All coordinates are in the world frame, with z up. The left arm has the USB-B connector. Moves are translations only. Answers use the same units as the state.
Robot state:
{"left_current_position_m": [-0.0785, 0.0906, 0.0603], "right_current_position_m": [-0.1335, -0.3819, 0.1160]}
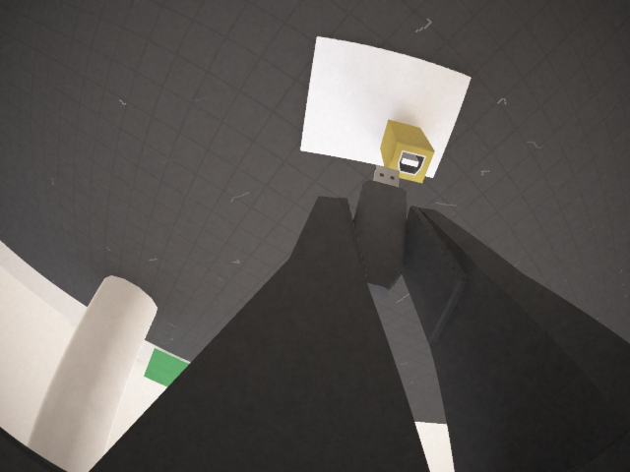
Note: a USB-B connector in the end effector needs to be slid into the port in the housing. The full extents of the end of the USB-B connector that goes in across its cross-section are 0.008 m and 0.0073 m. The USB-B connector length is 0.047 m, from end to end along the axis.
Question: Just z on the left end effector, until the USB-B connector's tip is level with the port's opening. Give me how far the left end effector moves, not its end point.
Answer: [0.0000, 0.0000, -0.0088]
